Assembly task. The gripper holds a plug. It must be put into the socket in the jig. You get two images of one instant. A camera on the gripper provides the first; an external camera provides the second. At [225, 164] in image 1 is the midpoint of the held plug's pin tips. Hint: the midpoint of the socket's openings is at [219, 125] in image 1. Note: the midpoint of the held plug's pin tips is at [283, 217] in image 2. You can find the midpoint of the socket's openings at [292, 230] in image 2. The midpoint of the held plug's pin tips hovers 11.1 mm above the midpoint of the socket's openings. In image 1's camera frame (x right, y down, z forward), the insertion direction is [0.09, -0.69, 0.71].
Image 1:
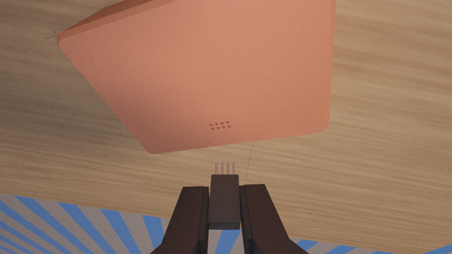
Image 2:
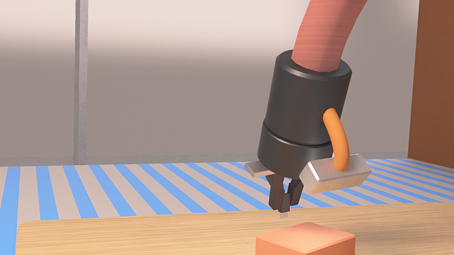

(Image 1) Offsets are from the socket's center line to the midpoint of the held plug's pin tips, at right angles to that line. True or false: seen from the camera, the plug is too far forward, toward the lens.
False
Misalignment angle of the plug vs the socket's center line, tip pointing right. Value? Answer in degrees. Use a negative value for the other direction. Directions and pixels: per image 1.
-4.1
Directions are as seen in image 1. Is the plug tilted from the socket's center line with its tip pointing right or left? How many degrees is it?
4.1 degrees left
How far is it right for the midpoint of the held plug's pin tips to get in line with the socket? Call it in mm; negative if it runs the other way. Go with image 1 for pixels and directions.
-4.6
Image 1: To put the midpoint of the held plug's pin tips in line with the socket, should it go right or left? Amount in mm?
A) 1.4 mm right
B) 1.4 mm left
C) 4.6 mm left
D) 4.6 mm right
C
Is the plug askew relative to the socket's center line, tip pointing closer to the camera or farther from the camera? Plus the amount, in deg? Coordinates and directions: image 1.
1.6 degrees farther
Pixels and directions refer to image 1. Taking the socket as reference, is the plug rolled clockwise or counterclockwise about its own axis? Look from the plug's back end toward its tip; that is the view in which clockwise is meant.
clockwise
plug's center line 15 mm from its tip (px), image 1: [224, 195]
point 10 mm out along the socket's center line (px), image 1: [217, 142]
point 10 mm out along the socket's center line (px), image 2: [293, 221]
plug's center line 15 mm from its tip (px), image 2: [283, 204]
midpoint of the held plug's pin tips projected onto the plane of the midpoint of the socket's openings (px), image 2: [283, 227]
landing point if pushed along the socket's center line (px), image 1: [227, 145]
